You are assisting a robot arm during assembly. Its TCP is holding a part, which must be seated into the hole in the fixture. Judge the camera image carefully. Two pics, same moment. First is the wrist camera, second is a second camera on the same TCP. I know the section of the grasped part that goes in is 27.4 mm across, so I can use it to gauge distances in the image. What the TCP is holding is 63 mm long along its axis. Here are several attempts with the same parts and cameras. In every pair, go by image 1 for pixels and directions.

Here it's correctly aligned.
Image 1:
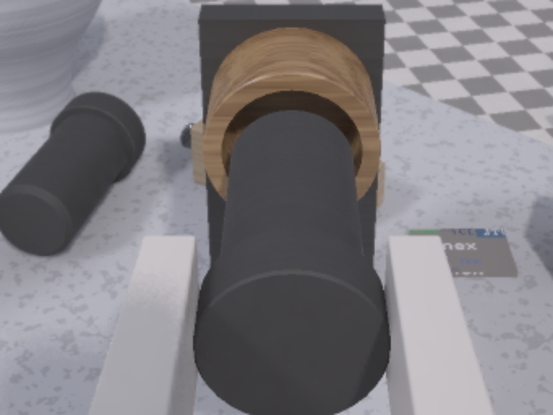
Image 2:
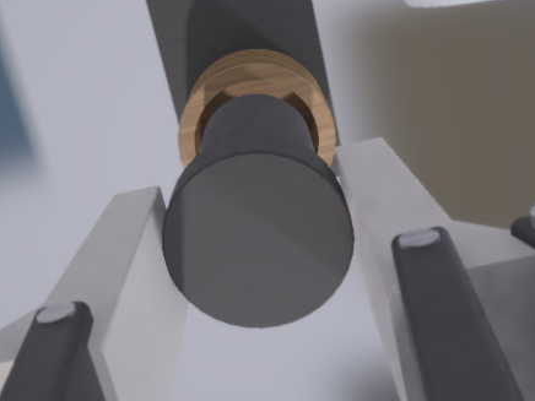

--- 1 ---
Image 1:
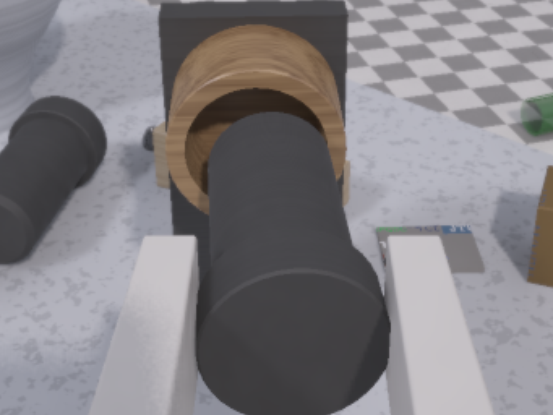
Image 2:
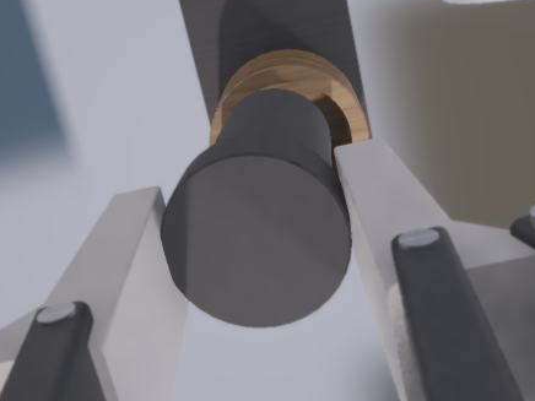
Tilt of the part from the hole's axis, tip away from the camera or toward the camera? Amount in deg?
0 degrees
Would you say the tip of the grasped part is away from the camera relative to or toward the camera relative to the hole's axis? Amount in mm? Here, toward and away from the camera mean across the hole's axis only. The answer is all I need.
Away, 2 mm
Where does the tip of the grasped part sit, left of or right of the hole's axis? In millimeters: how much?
Right, 3 mm
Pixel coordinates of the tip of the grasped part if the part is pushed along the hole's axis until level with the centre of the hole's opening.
(268, 160)
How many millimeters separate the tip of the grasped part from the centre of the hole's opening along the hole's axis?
1 mm

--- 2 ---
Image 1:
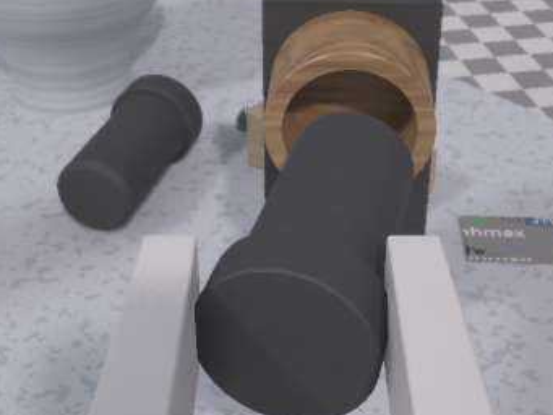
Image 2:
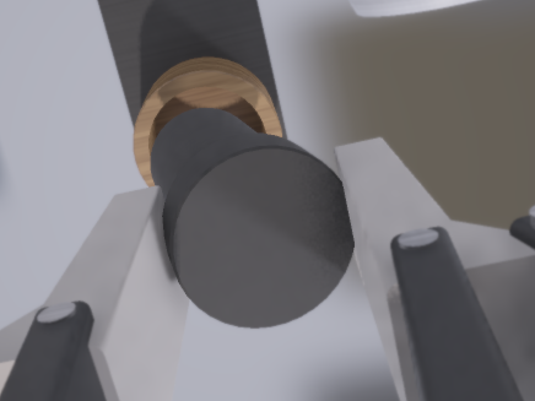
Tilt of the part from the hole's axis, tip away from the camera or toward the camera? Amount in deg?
0 degrees
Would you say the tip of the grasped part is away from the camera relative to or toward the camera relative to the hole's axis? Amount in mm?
0 mm
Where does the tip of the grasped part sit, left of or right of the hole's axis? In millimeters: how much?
Right, 1 mm
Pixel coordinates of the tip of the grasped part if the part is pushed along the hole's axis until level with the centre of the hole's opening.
(354, 131)
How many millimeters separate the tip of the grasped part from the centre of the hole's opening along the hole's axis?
14 mm

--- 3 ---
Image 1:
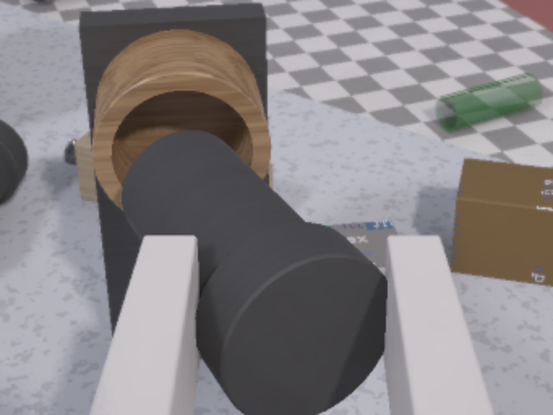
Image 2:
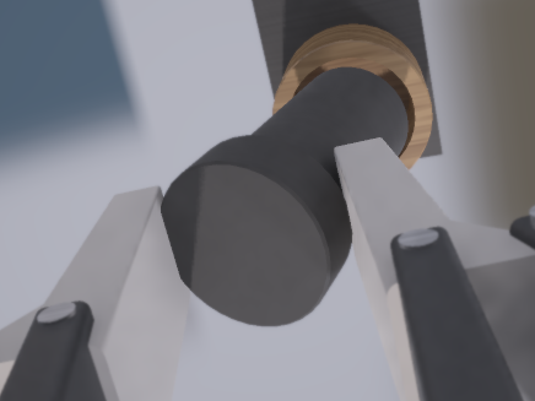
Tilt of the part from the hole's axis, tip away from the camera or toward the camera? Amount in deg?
Away, 2 degrees
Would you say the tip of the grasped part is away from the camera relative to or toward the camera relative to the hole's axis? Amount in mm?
Away, 3 mm
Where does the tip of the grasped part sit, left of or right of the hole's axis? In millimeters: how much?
Left, 1 mm
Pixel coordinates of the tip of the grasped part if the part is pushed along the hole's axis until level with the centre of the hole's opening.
(177, 164)
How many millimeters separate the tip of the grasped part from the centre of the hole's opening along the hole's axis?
9 mm

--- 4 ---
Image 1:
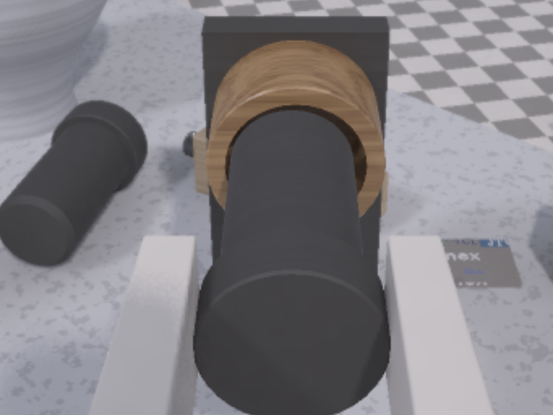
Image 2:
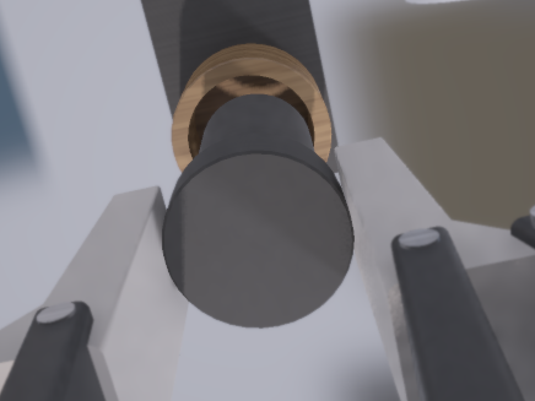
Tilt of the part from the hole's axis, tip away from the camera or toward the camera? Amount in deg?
0 degrees
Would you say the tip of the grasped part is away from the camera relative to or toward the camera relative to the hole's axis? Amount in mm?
Toward, 2 mm
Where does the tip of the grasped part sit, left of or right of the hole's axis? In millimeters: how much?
Left, 1 mm
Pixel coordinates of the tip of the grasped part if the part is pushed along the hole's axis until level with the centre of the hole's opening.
(291, 159)
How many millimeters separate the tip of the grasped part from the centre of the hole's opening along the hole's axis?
0 mm
